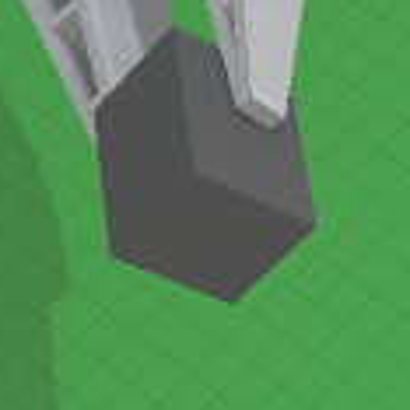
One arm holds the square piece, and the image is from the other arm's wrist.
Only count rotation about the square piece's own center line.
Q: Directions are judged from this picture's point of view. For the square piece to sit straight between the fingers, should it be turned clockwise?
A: Yes

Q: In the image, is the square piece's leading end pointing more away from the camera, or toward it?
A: Toward

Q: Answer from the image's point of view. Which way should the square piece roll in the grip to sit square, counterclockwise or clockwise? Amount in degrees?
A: Clockwise, 8 degrees
